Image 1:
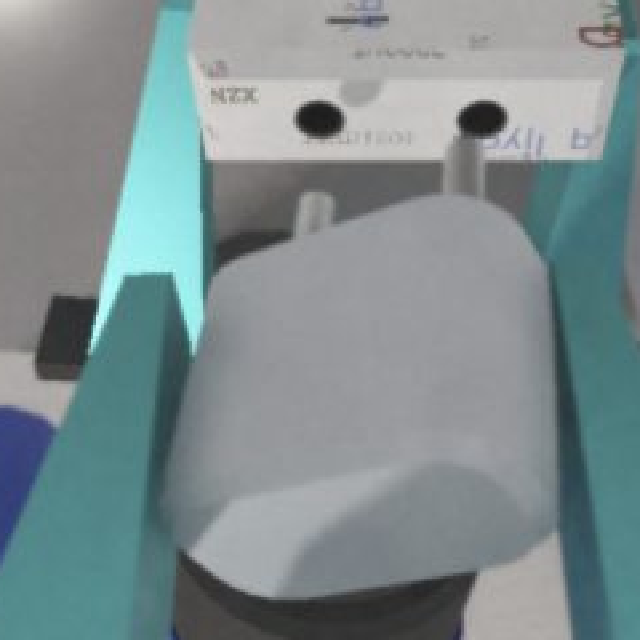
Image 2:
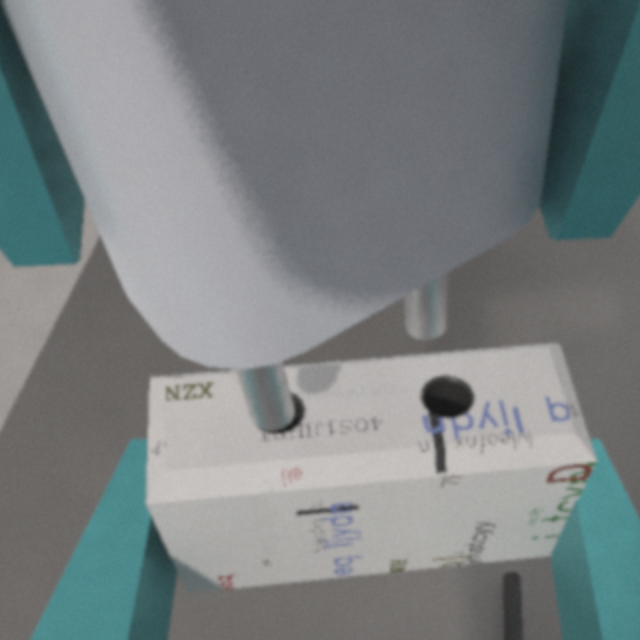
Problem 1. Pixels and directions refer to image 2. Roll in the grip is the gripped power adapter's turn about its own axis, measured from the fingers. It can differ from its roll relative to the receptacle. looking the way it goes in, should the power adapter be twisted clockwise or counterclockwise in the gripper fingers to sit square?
clockwise
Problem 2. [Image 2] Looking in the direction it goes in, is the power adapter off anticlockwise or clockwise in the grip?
anticlockwise
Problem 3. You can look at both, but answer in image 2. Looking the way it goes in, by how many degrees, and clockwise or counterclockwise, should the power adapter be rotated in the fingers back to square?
It should be rotated 28° clockwise back to square.
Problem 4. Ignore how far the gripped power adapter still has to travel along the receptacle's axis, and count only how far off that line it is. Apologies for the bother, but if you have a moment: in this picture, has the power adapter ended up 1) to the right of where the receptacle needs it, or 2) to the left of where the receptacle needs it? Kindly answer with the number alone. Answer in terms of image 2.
2
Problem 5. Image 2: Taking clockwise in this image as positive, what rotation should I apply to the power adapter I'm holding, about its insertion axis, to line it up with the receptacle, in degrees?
+29°
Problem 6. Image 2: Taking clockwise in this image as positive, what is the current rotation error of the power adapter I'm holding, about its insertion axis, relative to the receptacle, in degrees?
-29°
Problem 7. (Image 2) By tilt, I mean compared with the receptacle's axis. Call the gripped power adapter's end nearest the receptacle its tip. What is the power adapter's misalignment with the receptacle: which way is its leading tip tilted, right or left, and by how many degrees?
Right, 5 degrees
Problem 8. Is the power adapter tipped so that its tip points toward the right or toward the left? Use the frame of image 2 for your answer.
Its tip points toward the right.
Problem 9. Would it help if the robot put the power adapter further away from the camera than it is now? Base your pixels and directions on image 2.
Yes
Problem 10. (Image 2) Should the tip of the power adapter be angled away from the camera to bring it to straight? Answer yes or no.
yes
